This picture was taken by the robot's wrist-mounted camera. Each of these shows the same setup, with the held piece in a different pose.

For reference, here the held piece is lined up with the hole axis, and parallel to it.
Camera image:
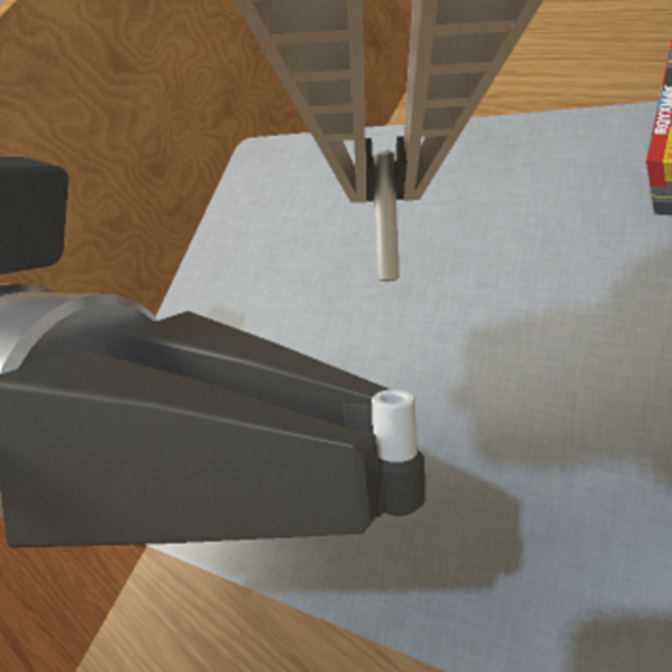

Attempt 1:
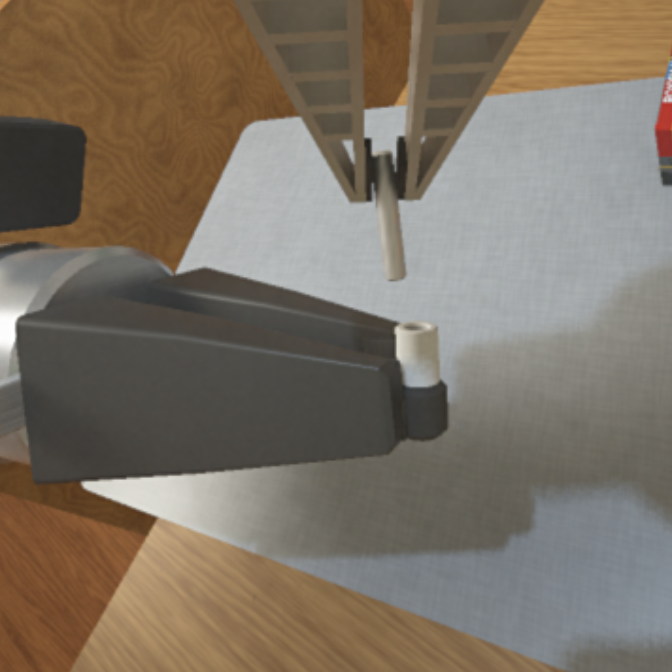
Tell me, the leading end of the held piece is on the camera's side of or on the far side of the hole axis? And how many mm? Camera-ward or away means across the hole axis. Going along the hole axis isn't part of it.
3.3 mm to the camera's side
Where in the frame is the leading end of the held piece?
(395, 278)

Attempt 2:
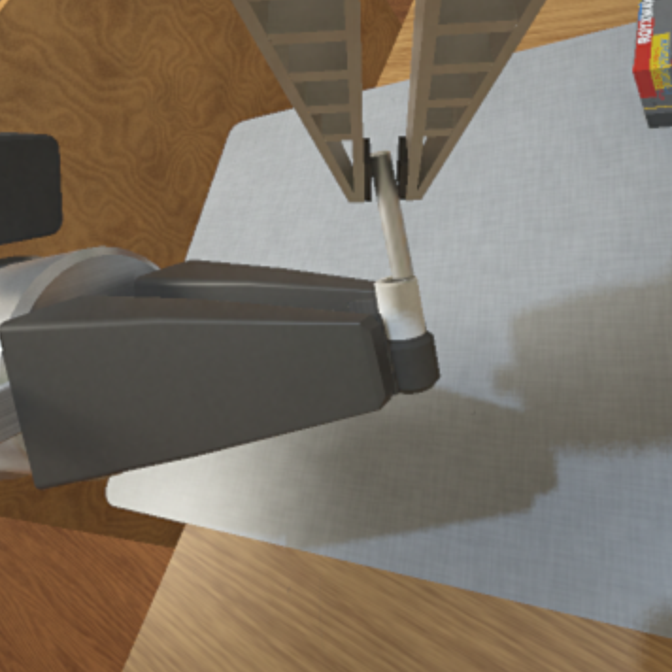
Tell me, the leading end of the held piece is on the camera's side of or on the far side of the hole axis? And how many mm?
1.1 mm to the camera's side
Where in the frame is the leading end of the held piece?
(403, 277)

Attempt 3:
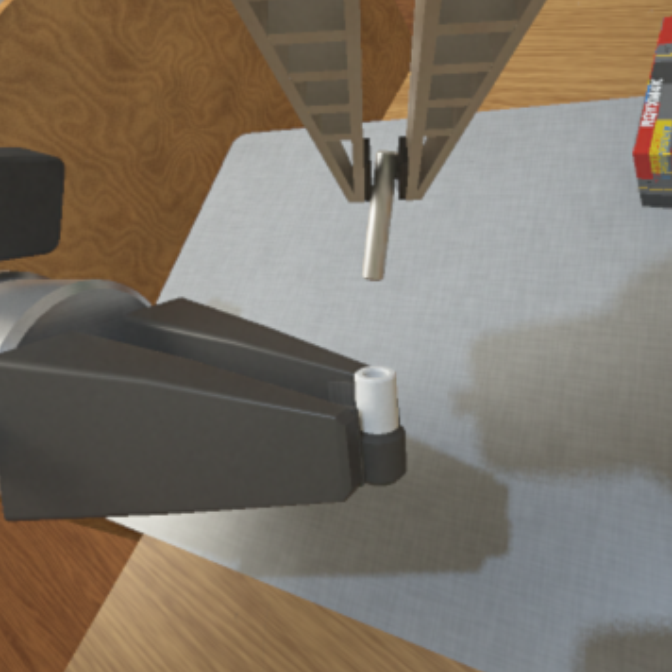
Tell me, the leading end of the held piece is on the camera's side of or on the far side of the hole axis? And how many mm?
5.5 mm to the camera's side
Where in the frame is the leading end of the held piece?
(372, 279)

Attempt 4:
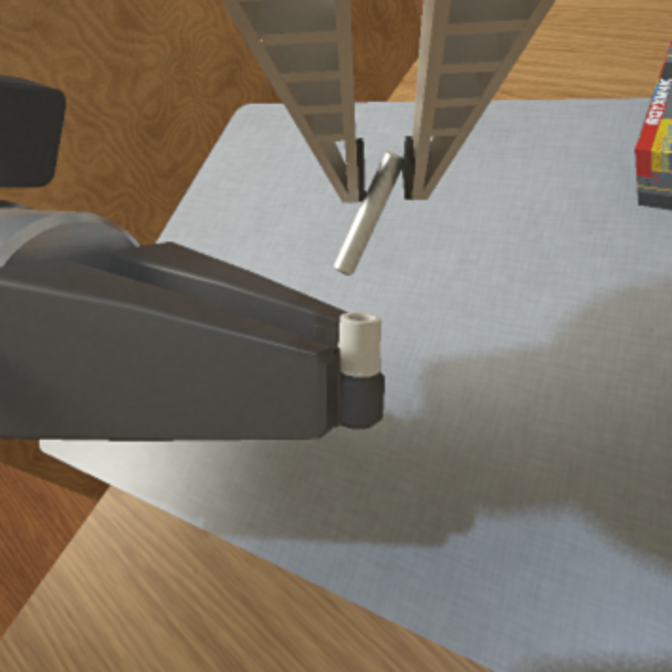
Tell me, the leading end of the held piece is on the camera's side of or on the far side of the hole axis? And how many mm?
4.5 mm to the camera's side
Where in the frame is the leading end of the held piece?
(342, 271)

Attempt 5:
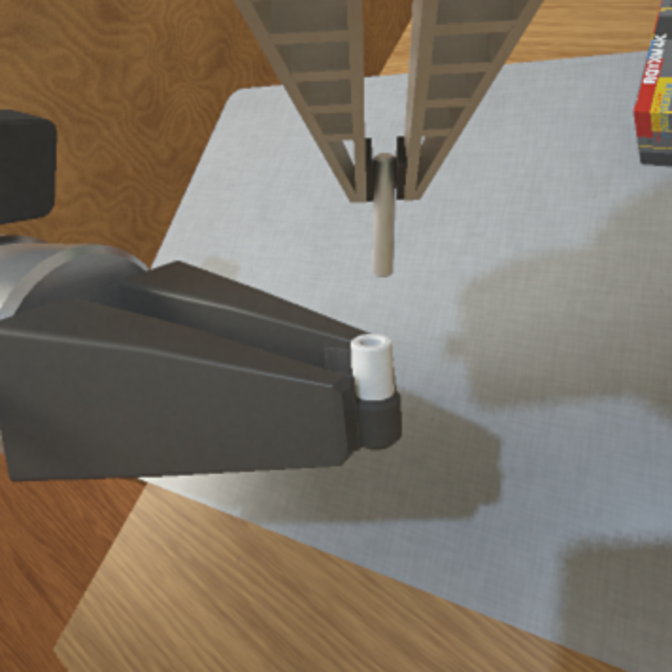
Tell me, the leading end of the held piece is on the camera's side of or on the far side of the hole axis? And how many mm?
0.4 mm to the far side
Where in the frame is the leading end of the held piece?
(382, 273)

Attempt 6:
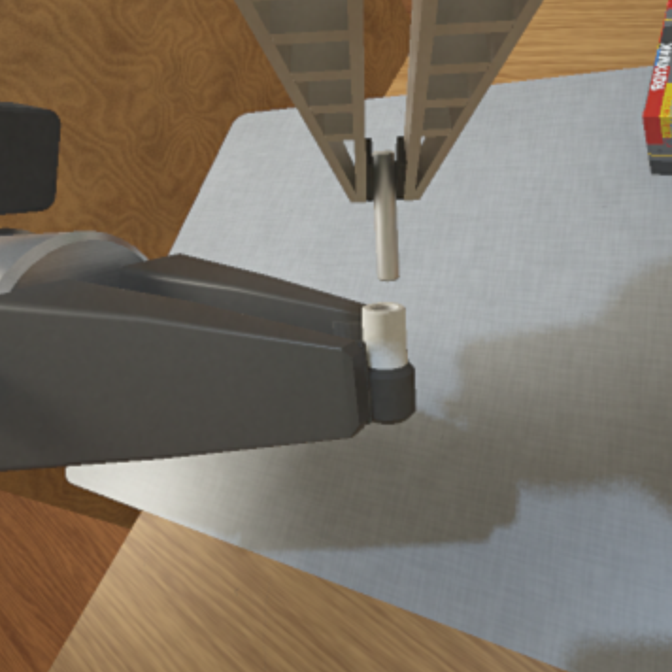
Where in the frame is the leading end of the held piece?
(388, 279)
